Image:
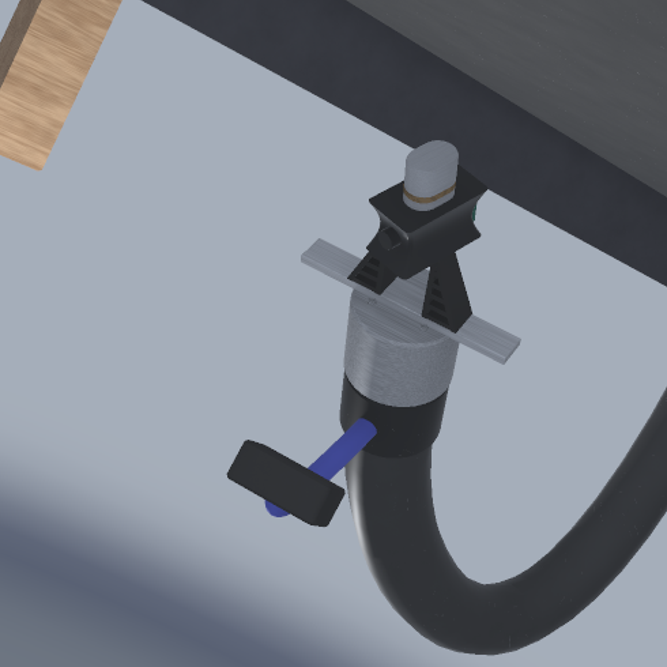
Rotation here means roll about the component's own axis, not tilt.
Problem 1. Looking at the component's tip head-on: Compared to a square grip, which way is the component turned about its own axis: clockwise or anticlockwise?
clockwise
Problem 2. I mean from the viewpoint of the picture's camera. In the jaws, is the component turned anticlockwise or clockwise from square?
clockwise
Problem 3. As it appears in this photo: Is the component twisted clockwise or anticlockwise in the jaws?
clockwise
